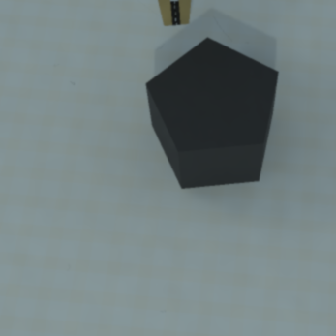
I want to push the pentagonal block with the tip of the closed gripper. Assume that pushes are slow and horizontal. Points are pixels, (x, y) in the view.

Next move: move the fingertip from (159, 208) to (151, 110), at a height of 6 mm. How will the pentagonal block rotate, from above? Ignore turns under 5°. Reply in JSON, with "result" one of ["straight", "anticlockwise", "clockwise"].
{"result": "clockwise"}
